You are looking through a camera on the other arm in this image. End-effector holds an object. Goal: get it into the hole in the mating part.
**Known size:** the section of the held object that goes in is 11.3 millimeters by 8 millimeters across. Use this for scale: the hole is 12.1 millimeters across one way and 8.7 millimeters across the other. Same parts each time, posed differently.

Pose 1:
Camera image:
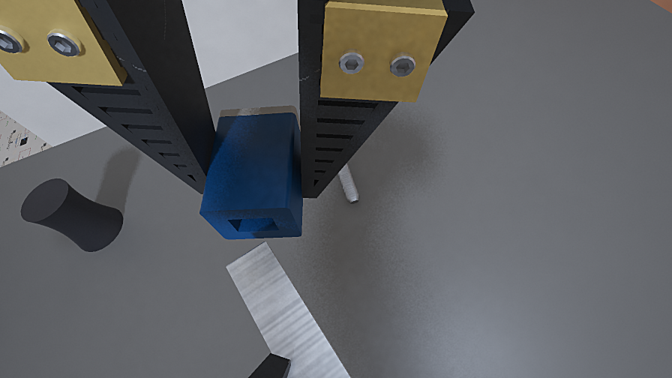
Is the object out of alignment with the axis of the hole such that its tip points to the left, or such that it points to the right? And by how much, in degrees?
left, 32°

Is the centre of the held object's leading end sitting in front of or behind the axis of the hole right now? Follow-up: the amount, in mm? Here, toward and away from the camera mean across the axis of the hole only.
in front, 0.3 mm

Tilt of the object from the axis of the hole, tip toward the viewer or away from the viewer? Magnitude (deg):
away, 13°

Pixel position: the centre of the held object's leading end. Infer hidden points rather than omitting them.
(250, 257)

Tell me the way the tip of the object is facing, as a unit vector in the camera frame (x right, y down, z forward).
[-0.57, -0.69, 0.45]

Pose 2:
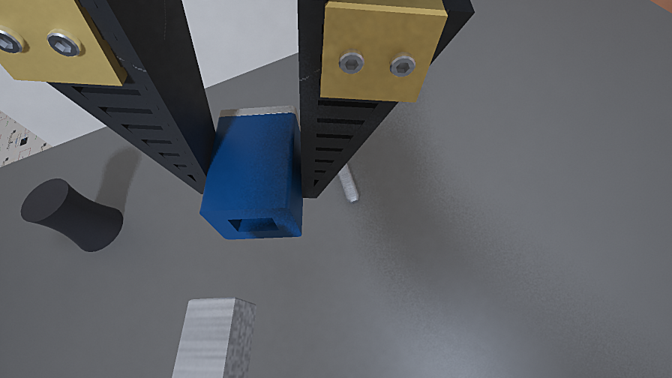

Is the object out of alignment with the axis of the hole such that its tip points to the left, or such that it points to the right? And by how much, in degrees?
right, 2°

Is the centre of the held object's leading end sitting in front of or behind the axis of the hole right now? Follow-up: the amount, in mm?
in front, 11.5 mm

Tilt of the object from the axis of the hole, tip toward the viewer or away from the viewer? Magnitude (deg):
toward, 1°

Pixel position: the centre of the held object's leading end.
(223, 301)

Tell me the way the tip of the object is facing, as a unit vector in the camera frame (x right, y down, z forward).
[0.02, -0.88, 0.48]

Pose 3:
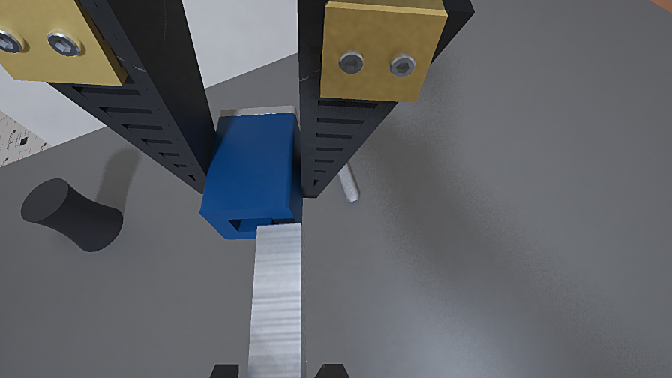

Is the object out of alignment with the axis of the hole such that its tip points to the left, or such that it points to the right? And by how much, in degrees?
left, 2°

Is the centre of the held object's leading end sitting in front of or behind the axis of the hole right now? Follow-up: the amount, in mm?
in front, 3.8 mm

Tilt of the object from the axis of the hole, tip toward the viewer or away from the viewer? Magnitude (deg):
toward, 1°

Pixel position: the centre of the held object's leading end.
(282, 229)

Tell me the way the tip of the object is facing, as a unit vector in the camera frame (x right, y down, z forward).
[-0.05, -0.88, 0.47]
